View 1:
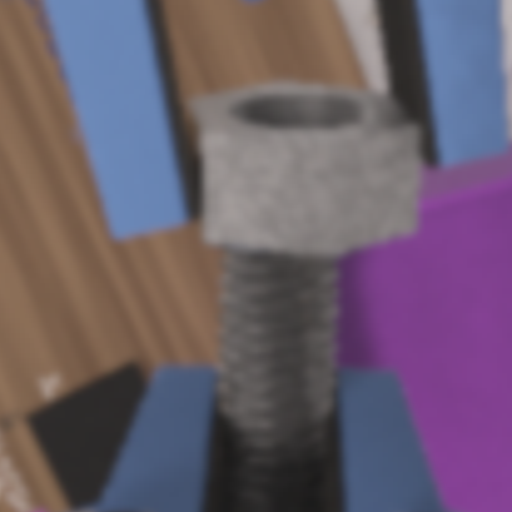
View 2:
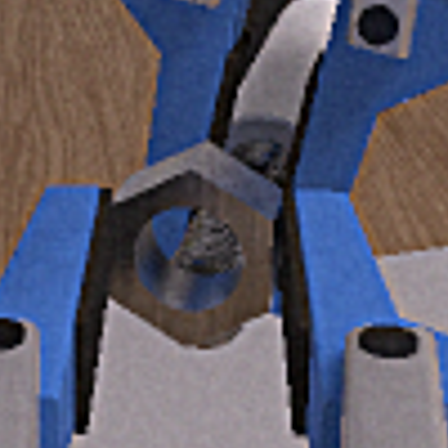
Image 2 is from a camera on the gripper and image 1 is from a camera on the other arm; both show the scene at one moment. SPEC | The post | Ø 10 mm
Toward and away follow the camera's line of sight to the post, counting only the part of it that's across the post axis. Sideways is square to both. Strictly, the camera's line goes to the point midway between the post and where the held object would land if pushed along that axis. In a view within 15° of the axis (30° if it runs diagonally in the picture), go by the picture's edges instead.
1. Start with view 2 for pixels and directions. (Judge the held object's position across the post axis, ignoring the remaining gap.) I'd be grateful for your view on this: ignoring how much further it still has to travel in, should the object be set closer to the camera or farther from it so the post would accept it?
farther

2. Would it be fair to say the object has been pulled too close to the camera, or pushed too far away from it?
pulled

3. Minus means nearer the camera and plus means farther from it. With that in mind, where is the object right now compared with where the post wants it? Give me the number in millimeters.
-9 mm

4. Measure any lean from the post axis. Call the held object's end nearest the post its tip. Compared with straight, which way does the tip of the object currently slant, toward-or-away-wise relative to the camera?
Away from the camera

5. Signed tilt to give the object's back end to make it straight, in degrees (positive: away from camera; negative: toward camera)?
+2°
